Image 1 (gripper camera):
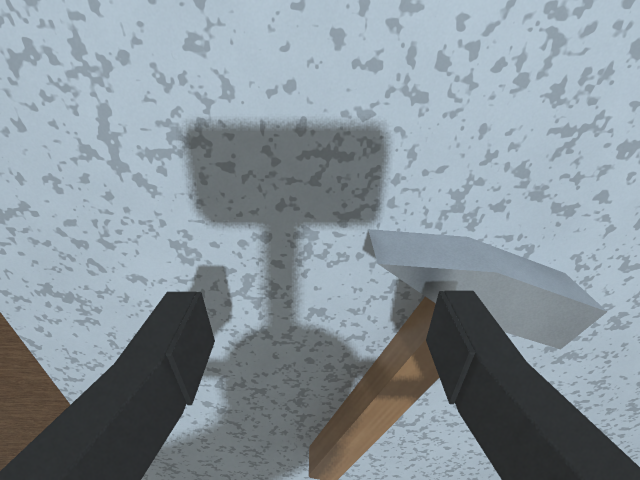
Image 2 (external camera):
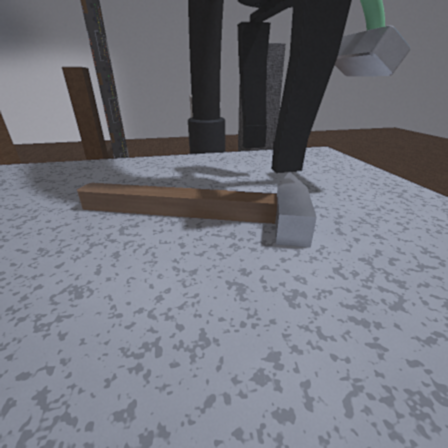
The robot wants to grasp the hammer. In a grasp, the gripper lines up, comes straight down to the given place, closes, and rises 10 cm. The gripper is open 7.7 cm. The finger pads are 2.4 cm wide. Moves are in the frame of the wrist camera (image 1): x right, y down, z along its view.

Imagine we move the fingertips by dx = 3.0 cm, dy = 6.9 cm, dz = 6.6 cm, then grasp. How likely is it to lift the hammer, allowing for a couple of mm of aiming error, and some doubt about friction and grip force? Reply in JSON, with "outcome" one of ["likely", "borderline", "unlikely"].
{"outcome": "borderline"}

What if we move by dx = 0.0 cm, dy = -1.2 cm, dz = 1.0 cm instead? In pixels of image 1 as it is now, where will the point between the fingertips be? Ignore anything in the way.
[320, 277]

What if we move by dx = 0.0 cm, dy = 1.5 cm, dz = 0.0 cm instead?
[320, 359]

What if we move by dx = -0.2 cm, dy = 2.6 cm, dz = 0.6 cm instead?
[314, 385]

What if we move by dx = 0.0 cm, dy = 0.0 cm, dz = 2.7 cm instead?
[320, 301]

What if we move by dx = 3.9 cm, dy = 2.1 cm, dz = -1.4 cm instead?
[449, 398]
